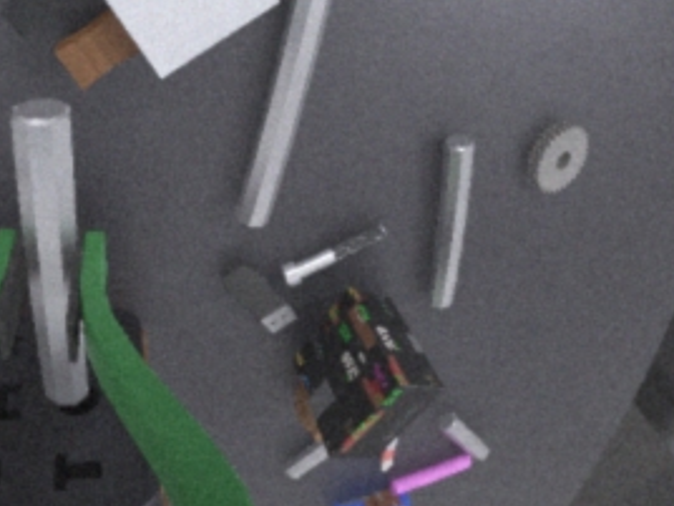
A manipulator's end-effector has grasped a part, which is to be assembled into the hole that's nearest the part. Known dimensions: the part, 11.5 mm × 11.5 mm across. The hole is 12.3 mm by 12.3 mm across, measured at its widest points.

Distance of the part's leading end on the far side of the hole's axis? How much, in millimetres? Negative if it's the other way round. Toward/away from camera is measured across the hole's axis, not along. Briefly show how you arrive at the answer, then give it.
Leading end at [66, 389], hole at [77, 398]
Gap along the axis ≈ 6.0 mm
Pushed straight in, it lands at [70, 402]
Its miss has a component of 2.0 px toward the camera
Scale that way ≈ 2.64 px/mm
Offset = 2.0 / 2.64 = 0.8 mm
So: -0.8
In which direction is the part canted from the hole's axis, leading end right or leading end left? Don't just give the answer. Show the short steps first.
Leading end at [66, 389]
50 mm back along its center line: [52, 252]
If it were straight, that would be at [32, 254]
The difference has a component of 19.2 px right
At about 4.38 px/mm, that's 19.2 / 4.38 = 4.4 mm
Its back end leans asin(4.4 / 50) = 5° that way, so its leading end points left
So: Left
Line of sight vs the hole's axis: 38°
